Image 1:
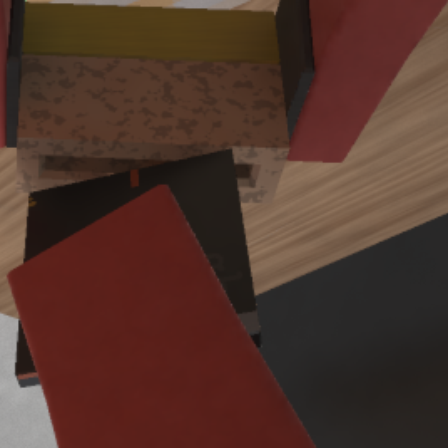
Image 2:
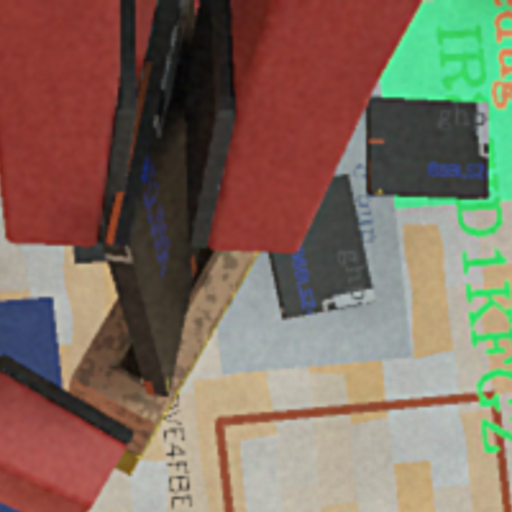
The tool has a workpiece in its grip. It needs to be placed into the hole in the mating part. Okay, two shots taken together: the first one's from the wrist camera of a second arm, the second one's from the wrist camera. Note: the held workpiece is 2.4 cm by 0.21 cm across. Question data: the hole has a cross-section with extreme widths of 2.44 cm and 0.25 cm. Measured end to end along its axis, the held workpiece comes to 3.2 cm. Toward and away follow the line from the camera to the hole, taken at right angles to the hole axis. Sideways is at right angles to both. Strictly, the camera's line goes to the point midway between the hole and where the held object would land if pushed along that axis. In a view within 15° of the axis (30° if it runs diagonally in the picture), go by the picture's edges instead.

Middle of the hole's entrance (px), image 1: (148, 171)
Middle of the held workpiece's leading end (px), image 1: (129, 177)
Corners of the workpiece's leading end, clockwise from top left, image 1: (29, 191), (231, 147), (234, 162), (33, 206)
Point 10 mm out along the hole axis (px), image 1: (149, 237)
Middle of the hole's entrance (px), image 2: (191, 264)
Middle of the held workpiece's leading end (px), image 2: (182, 279)
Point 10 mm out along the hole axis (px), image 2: (206, 226)
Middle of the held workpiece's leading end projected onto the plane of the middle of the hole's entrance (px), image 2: (181, 283)
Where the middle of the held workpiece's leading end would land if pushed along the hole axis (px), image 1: (129, 171)

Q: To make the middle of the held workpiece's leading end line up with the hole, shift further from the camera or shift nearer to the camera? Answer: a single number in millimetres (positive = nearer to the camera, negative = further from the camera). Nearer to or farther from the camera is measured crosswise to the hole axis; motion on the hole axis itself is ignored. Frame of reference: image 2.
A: -2.1

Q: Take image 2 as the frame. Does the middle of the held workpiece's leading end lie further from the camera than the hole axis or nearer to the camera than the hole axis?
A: Nearer

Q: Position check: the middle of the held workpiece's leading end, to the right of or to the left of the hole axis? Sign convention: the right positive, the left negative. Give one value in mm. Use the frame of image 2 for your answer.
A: -0.3

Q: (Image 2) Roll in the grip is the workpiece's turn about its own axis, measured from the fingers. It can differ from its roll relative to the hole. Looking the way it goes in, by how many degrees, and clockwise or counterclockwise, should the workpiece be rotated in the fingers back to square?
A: It should be rotated 11° counterclockwise back to square.

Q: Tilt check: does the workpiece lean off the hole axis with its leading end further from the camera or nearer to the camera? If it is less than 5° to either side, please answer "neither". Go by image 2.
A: neither

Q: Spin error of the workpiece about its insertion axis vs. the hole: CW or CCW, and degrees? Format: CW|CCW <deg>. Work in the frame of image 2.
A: CCW 18

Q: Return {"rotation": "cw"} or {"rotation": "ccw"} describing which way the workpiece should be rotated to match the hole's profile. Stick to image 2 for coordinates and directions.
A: {"rotation": "cw"}

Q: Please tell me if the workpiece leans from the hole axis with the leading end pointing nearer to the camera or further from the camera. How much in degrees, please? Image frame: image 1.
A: 14° further
